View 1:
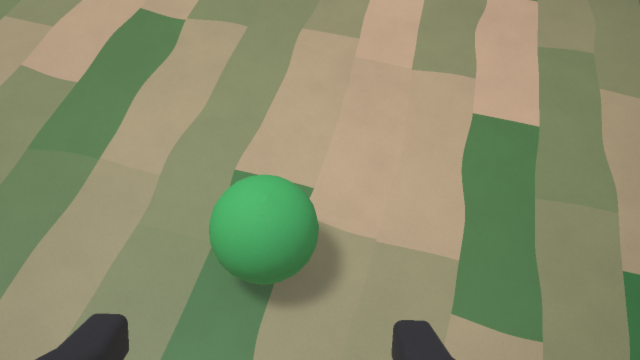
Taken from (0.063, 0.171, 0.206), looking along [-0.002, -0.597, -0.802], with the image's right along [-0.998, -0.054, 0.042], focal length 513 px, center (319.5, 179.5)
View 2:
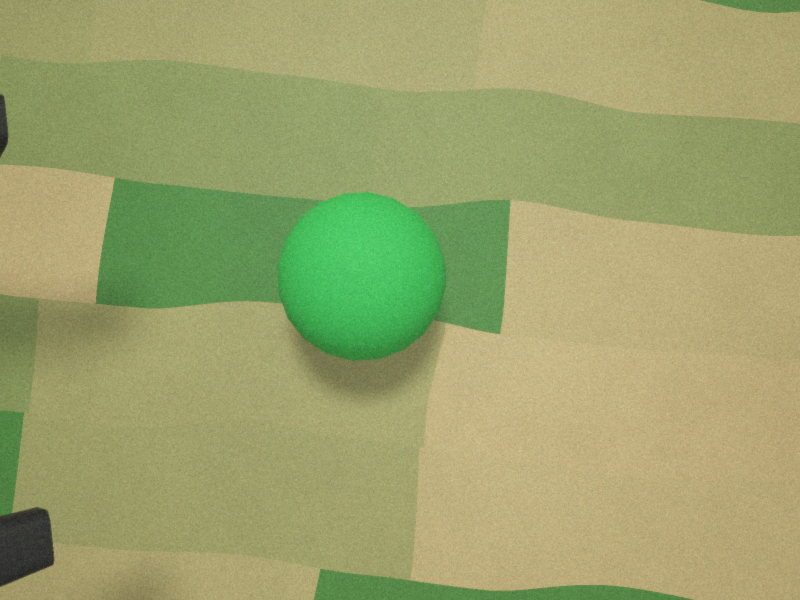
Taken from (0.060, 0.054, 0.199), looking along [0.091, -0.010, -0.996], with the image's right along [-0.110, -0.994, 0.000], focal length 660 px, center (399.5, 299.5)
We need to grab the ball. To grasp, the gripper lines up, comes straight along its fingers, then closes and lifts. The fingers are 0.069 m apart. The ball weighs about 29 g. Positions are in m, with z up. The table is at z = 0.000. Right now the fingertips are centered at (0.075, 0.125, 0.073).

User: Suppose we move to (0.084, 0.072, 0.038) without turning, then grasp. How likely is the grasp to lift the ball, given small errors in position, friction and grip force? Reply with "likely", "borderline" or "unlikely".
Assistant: unlikely

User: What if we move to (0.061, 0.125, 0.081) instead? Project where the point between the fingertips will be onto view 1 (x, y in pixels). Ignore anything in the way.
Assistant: (315, 330)

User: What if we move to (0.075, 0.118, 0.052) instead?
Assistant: (267, 340)

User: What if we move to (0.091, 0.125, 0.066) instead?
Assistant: (203, 343)

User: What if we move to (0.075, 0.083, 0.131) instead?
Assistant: (271, 60)

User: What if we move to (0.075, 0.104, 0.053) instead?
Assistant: (272, 296)

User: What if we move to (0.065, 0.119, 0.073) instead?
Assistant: (300, 318)

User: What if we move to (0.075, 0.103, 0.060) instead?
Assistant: (271, 284)

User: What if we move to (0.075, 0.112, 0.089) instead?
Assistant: (264, 266)
